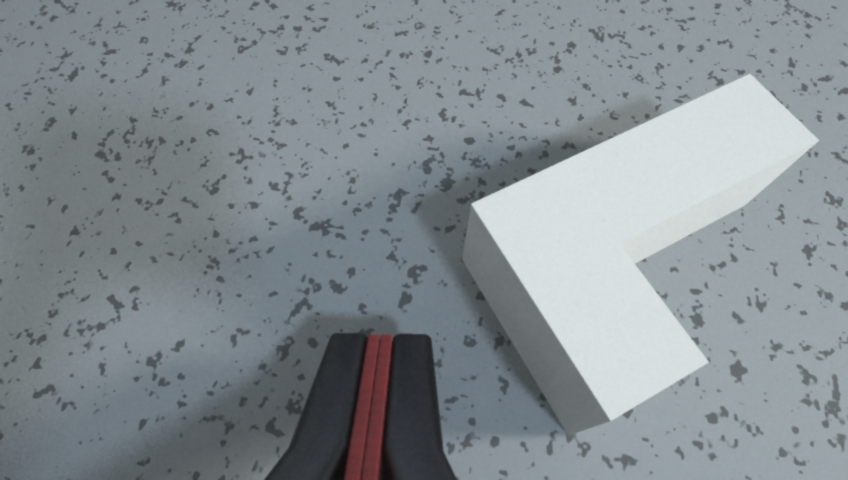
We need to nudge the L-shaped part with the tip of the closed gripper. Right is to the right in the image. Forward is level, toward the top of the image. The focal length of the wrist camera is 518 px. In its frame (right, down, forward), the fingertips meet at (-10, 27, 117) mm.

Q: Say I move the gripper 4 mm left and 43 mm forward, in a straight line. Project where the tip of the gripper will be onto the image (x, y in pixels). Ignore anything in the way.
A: (371, 196)

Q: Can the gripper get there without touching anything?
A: Yes

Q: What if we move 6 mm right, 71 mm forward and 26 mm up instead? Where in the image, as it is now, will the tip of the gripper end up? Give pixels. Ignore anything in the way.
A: (407, 39)

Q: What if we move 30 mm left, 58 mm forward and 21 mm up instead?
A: (254, 95)
